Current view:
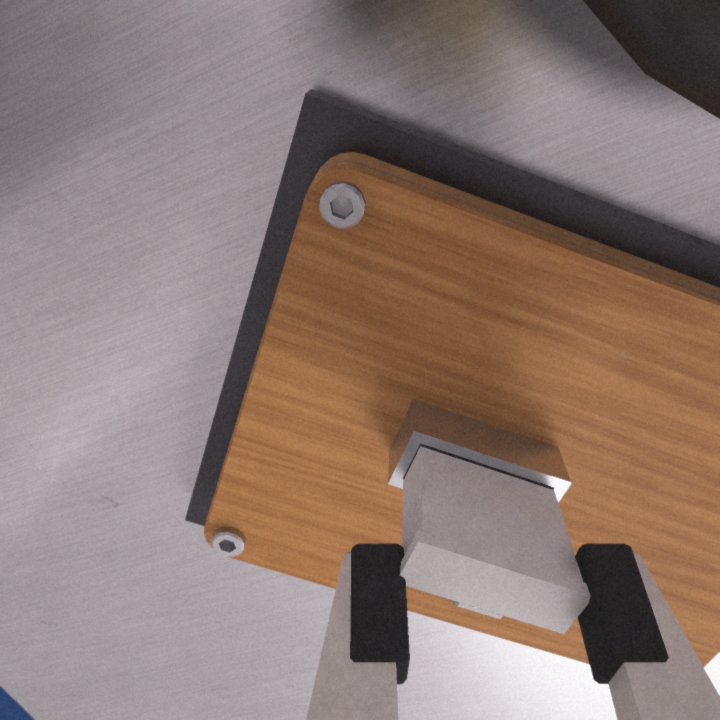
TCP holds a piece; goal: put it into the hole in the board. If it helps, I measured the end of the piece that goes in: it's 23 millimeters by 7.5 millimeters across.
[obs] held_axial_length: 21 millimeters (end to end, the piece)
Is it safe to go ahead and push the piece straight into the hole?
Yes. It's lined up and straight, so slide it straight in.
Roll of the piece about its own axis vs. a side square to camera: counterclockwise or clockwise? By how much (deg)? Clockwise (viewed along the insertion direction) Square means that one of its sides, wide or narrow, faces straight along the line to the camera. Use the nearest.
31° clockwise
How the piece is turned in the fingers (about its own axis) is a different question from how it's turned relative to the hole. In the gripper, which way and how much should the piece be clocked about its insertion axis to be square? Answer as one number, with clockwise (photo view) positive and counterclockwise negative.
-19°
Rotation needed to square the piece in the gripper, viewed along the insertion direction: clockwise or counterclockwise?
Counterclockwise
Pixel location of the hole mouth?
(478, 483)
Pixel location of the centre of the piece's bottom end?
(478, 484)
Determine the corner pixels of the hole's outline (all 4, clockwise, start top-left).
(420, 443), (555, 487), (533, 521), (402, 479)
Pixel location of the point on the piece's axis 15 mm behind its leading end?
(488, 554)
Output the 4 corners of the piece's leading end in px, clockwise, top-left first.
(420, 445), (554, 489), (532, 521), (403, 480)
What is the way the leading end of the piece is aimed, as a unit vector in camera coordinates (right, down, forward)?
[0.07, -0.48, 0.88]
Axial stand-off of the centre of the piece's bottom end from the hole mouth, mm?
0 mm
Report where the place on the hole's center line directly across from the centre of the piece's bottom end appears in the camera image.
(478, 484)
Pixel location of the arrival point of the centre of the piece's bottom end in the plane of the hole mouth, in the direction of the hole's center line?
(478, 483)
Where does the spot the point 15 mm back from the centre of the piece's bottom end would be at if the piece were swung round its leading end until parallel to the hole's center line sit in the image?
(489, 554)
